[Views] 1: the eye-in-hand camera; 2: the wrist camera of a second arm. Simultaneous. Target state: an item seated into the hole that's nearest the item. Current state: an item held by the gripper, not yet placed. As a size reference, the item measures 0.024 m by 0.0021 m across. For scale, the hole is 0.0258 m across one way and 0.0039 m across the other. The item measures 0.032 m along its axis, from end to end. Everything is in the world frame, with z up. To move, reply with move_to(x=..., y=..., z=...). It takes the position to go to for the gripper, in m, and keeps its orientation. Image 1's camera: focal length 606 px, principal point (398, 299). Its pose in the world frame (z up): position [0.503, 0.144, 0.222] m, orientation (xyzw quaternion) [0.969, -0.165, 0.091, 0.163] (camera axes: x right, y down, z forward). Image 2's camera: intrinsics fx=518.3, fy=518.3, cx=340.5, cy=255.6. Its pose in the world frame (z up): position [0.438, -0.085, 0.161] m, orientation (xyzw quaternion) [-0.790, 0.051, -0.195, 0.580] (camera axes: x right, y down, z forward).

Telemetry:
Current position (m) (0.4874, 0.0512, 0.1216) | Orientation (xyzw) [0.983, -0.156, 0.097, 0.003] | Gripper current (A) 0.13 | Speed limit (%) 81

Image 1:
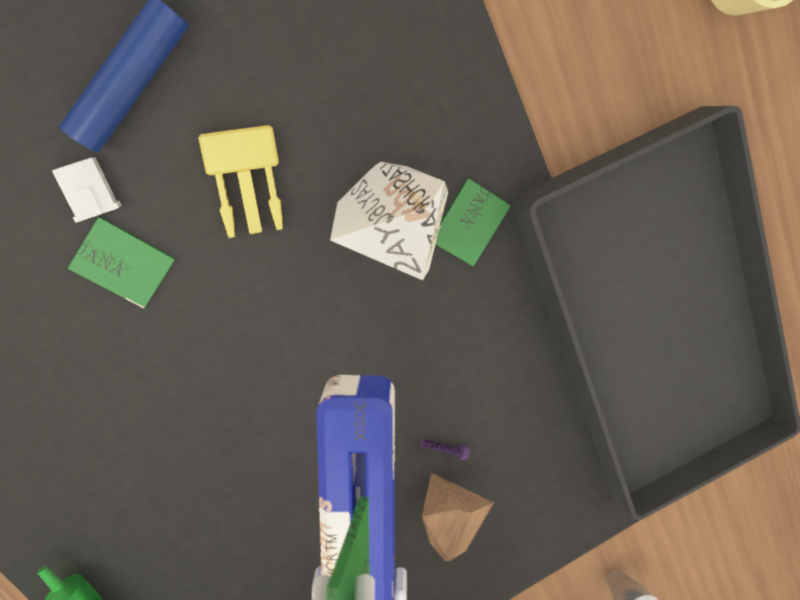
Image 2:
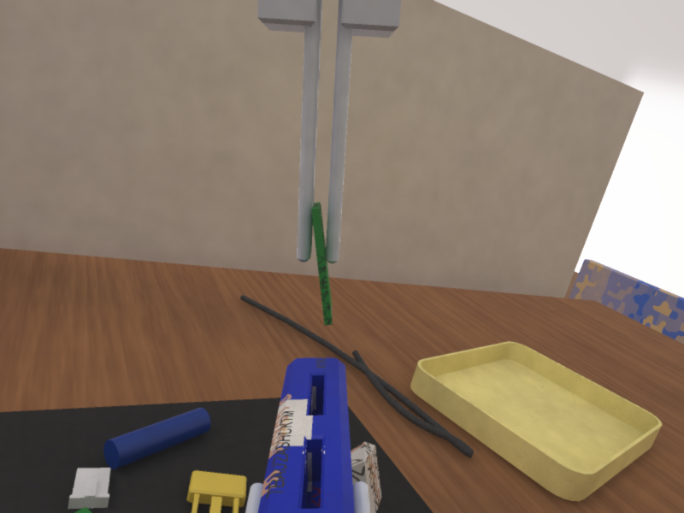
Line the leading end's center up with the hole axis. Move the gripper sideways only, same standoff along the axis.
move_to(x=0.4833, y=0.0495, z=0.1209)
